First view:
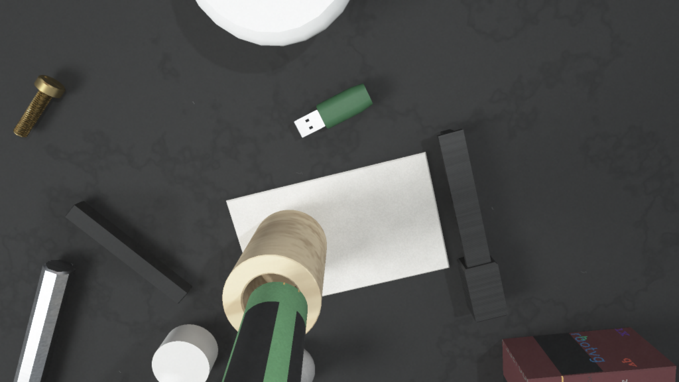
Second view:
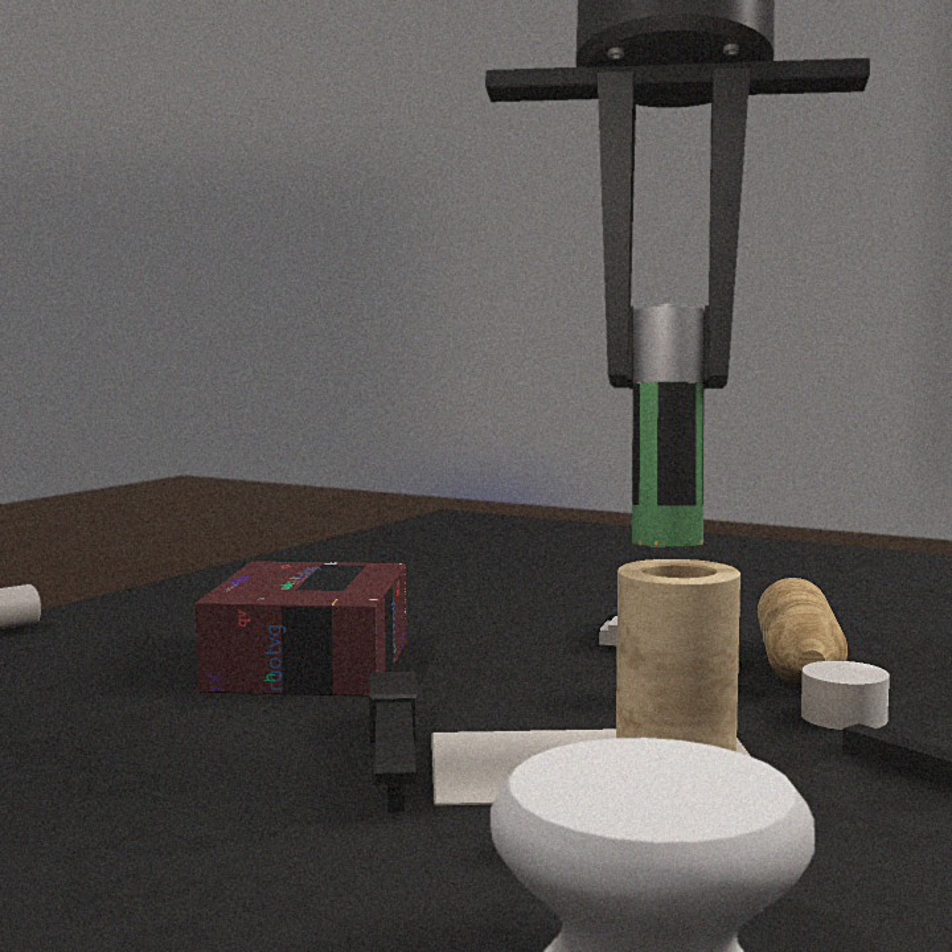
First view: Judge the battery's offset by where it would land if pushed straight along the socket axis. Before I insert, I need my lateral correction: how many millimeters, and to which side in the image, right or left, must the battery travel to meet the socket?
2.7 mm, left
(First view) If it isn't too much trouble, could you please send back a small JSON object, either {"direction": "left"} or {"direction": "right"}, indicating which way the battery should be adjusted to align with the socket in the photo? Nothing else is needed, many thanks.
{"direction": "left"}
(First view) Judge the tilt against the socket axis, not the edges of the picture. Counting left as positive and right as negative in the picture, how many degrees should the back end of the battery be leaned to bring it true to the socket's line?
2.9°
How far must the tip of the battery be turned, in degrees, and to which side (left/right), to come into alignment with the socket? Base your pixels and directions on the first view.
2.9 degrees, right
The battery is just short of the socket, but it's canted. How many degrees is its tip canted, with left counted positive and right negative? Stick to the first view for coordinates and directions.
+2.9°
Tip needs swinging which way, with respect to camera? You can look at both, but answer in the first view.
Away from the camera.
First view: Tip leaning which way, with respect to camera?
Toward the camera.
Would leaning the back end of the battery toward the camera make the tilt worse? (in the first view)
No
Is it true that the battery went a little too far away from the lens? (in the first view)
No
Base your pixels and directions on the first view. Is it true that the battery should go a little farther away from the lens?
Yes
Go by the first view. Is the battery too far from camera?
No
